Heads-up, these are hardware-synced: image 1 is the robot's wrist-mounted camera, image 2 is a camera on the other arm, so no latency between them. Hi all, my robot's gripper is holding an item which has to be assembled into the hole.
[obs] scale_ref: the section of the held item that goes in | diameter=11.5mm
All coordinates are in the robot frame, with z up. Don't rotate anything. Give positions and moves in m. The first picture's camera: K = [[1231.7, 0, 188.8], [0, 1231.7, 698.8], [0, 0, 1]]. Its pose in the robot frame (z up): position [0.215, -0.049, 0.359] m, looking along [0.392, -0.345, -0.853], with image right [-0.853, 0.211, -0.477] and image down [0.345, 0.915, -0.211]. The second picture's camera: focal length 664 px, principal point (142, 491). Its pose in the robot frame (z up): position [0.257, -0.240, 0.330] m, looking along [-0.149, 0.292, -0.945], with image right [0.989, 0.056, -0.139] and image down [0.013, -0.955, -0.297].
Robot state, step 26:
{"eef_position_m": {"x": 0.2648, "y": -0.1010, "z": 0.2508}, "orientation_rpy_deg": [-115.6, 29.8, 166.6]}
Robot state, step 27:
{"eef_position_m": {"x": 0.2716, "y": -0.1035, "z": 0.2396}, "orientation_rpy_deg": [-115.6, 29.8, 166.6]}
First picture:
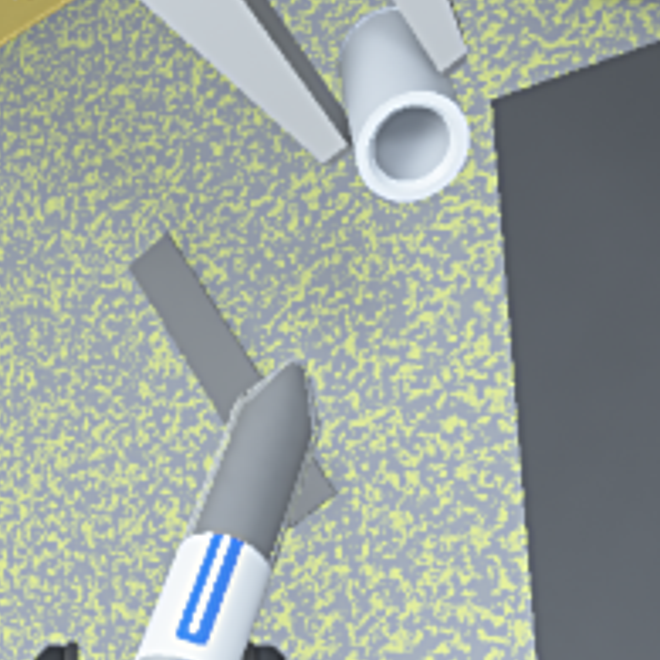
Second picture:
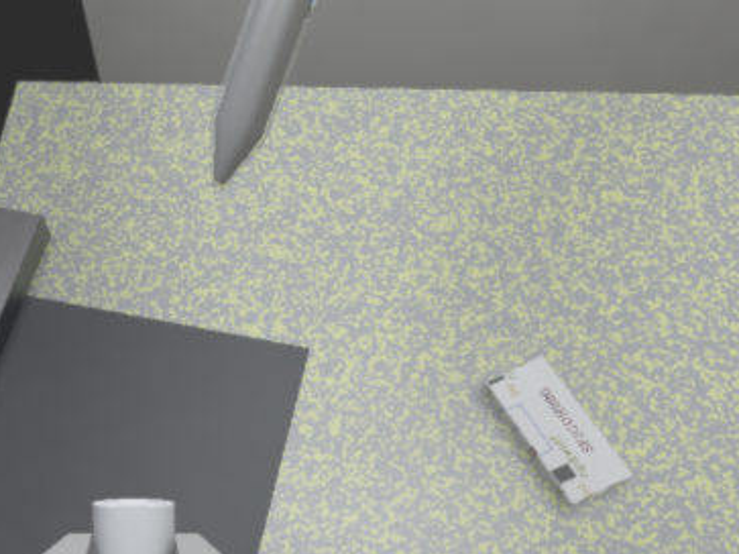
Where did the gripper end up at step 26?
{"x": 0.2648, "y": -0.1010, "z": 0.2508}
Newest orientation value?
[-115.6, 29.8, 166.6]
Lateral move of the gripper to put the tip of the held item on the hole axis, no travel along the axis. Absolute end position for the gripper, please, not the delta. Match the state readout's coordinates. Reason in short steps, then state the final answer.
Now at {"x": 0.2716, "y": -0.1035, "z": 0.2396}
Move by {"x": -0.0194, "y": 0.0056, "z": -0.0137}
x: 0.2716 - 0.0194 = 0.2522
y: -0.1035 + 0.0056 = -0.0979
z: 0.2396 - 0.0137 = 0.2259
Final answer: {"x": 0.2522, "y": -0.0979, "z": 0.2259}
